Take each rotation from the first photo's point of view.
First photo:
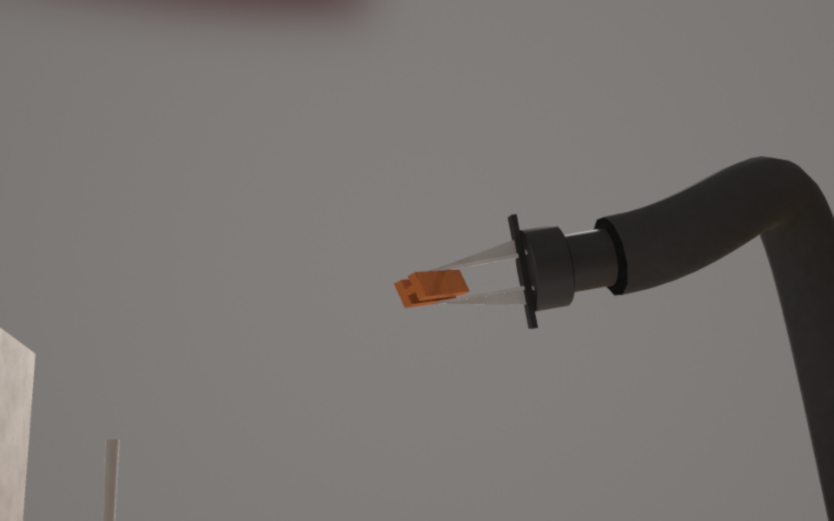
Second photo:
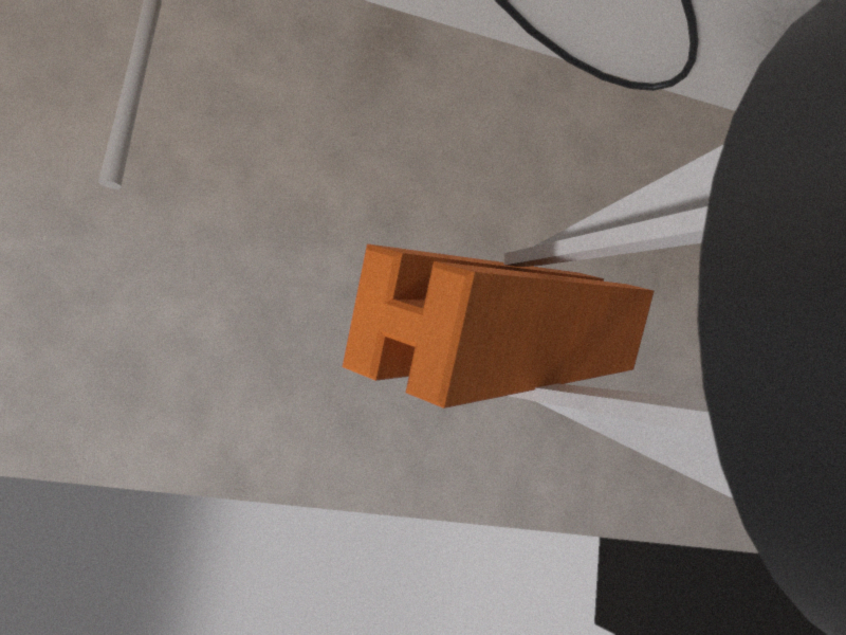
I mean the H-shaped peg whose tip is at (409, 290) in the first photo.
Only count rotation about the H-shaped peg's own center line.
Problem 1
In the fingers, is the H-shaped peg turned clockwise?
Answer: no
